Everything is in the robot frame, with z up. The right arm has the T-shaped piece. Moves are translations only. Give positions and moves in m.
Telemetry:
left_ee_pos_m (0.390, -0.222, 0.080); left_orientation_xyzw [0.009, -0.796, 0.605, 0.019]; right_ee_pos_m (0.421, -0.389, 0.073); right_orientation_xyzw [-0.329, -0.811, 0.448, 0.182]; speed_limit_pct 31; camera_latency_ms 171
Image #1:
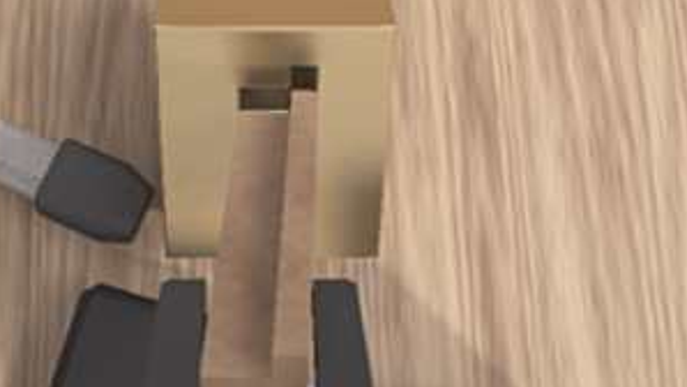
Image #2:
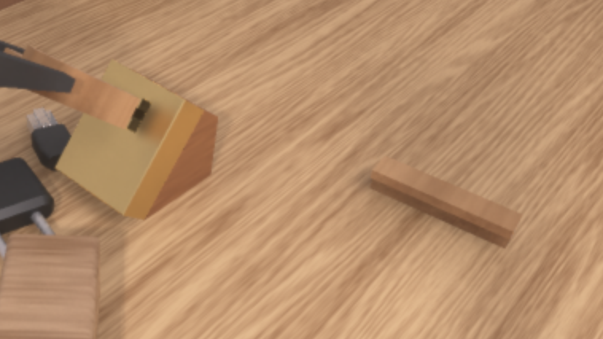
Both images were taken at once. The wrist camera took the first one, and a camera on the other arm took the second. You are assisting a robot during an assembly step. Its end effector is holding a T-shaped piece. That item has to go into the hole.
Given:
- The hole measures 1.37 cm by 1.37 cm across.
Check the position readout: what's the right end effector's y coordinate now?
-0.389
